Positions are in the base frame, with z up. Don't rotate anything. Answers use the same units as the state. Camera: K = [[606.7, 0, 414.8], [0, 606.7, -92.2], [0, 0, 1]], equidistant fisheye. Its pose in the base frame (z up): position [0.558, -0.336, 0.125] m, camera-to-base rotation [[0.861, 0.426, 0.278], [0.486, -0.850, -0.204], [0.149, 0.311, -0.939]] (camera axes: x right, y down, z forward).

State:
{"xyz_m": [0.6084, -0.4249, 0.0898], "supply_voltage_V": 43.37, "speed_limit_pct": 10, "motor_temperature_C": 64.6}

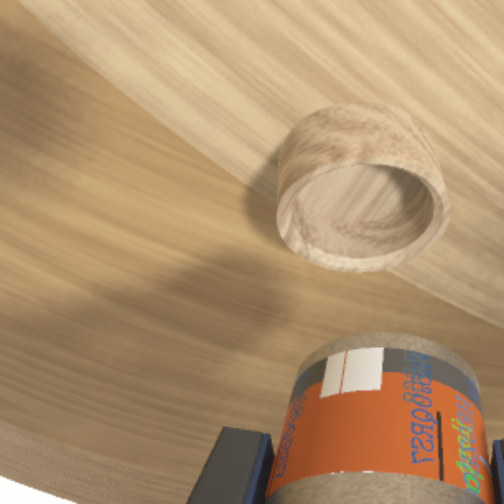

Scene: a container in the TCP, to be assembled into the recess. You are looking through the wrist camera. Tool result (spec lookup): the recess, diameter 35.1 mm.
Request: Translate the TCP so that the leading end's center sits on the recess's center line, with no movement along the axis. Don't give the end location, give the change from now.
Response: [0.0018, -0.0029, 0.0000]
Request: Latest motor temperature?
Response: 64.6 C
